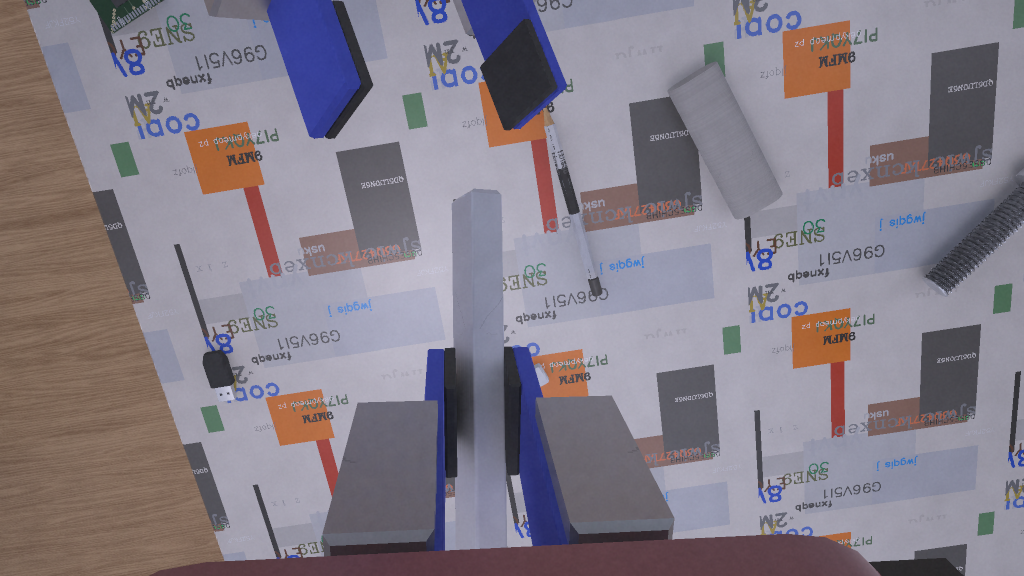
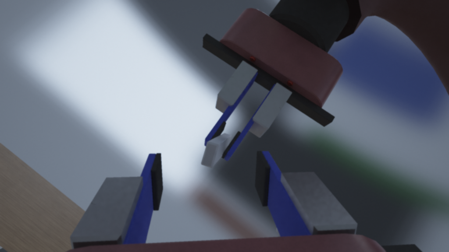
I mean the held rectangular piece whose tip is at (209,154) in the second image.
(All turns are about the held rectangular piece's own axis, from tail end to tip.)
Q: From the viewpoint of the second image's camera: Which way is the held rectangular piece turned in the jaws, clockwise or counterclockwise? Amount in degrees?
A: Counterclockwise, 17°

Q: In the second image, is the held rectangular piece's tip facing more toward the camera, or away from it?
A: Toward

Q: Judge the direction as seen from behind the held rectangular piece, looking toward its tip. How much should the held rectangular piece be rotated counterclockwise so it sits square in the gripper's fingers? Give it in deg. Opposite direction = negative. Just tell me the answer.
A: 17
